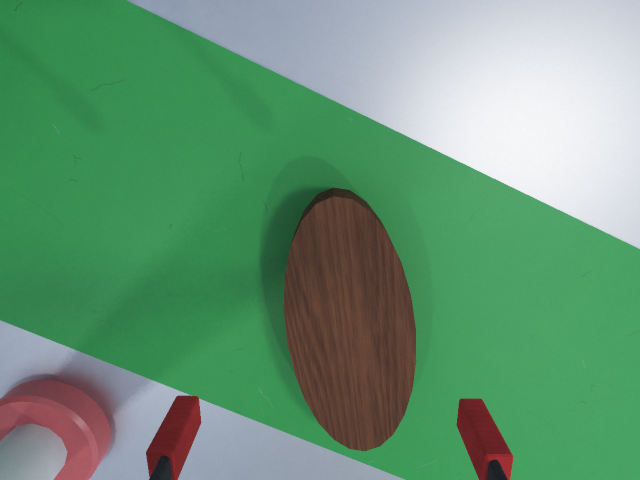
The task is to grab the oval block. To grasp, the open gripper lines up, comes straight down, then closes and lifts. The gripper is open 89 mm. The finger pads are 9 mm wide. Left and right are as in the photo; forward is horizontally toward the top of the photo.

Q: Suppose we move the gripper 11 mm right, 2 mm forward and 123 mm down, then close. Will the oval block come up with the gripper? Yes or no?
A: Yes

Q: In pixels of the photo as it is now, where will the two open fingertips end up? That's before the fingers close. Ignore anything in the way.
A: (274, 276) and (417, 276)

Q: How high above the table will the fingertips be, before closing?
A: 26 mm

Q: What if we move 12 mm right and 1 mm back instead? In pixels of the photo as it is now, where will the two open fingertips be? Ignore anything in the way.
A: (236, 412) and (493, 414)

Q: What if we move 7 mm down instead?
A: (206, 397) and (451, 399)
